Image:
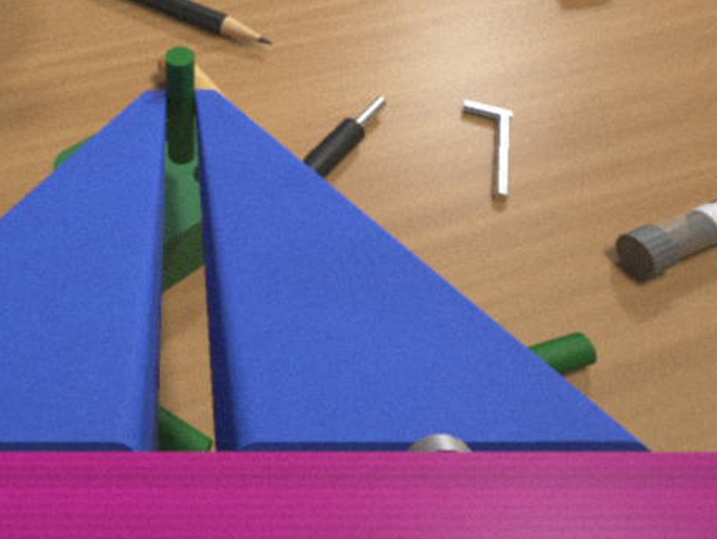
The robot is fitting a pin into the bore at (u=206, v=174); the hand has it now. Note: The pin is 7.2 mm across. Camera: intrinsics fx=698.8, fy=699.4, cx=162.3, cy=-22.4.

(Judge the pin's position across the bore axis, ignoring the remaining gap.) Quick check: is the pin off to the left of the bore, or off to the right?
It's off to the left.
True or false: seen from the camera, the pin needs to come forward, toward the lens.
False
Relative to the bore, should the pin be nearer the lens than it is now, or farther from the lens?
Farther
